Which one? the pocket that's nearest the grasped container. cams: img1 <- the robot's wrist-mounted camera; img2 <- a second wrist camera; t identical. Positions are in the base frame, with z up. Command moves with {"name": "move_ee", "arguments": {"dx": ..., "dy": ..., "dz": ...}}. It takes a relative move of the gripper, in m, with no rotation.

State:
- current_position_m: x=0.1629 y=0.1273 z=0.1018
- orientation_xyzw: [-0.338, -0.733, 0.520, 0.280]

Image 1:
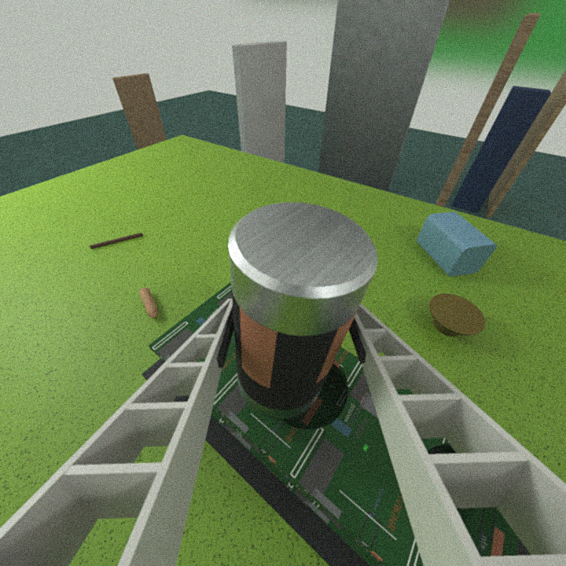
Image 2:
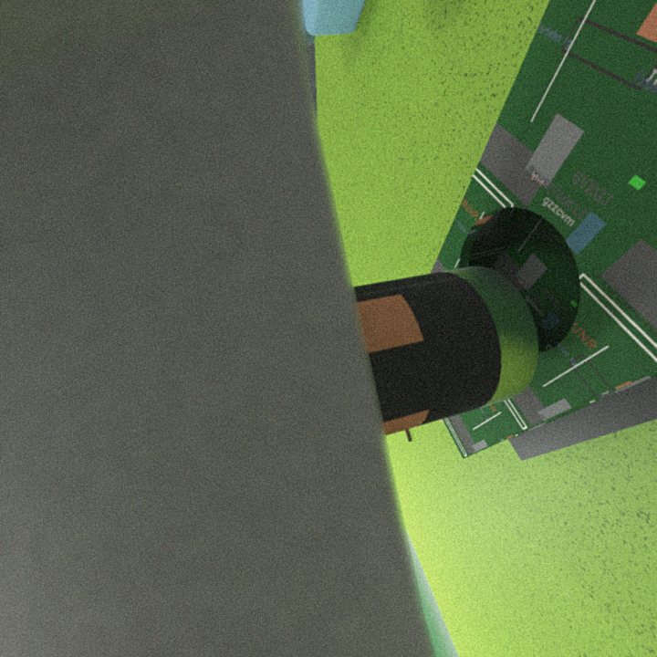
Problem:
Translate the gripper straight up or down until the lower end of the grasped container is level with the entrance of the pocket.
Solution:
{"name": "move_ee", "arguments": {"dx": 0.0000, "dy": 0.0000, "dz": -0.0080}}
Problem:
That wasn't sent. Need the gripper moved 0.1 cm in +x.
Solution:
{"name": "move_ee", "arguments": {"dx": 0.0010, "dy": 0.0000, "dz": 0.0000}}
